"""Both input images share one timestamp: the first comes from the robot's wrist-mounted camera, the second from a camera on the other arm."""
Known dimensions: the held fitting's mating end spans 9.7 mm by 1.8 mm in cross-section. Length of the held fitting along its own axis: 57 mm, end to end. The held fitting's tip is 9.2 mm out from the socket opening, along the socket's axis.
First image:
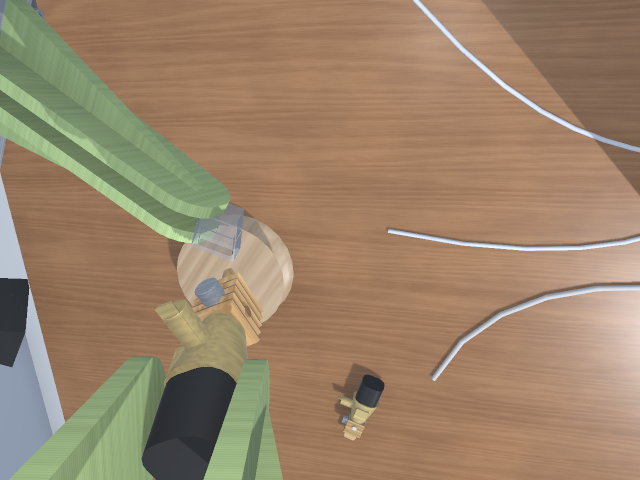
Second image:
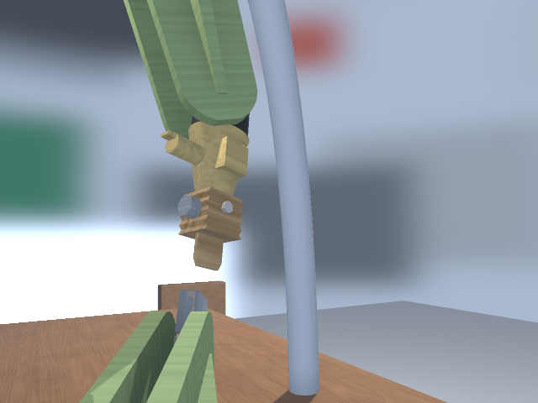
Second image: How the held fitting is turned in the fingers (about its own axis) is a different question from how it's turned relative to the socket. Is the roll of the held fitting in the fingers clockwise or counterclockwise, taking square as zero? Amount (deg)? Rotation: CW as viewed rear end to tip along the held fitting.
26° counterclockwise

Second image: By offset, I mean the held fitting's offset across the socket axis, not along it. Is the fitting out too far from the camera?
Yes

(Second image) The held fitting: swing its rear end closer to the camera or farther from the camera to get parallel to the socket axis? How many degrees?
4° farther

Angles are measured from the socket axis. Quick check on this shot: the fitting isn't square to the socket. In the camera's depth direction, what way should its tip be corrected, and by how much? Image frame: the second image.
Toward the camera, 4°

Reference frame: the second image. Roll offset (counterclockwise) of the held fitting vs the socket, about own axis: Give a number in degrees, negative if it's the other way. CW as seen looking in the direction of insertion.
-38
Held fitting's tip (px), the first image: [235, 279]
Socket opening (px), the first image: [215, 247]
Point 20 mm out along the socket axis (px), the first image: [208, 292]
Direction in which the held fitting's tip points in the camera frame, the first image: [0.00, -0.52, 0.85]
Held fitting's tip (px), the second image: [206, 268]
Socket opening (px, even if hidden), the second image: [194, 295]
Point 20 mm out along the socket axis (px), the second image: [201, 222]
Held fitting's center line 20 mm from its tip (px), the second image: [213, 200]
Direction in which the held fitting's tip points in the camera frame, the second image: [-0.04, 0.94, -0.34]
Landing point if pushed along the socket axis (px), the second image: [204, 301]
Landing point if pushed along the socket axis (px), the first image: [237, 259]

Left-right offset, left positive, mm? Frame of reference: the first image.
-6.4 mm

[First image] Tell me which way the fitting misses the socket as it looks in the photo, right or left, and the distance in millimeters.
Right, 6.4 millimeters

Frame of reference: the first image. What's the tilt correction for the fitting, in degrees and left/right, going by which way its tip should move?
4° left

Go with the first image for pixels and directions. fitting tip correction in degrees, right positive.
-4
